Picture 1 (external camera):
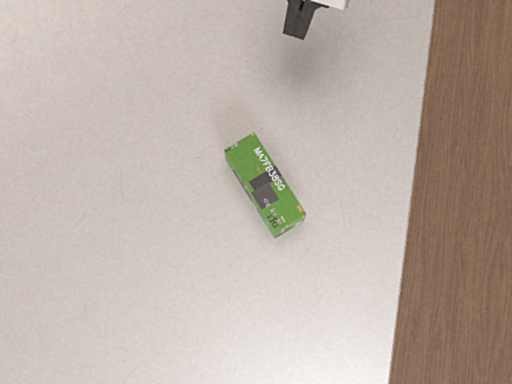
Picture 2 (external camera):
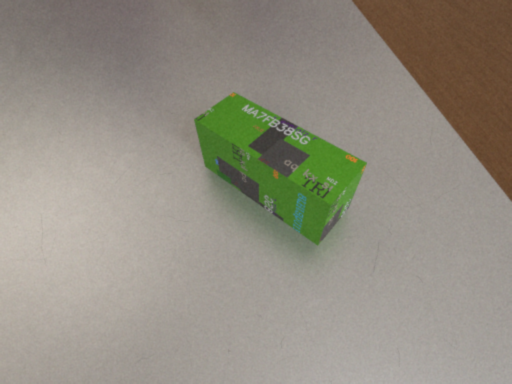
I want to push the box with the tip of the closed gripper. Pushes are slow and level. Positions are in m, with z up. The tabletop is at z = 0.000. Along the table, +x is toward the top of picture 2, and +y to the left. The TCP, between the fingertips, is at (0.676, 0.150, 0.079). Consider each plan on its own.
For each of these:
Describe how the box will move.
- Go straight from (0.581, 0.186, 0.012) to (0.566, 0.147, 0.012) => It slides, and turns clockwise by about 15° (seen from above).
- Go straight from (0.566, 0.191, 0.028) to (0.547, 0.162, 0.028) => It slides along with almost no turn.
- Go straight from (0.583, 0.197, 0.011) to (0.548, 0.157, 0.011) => It slides along with almost no turn.
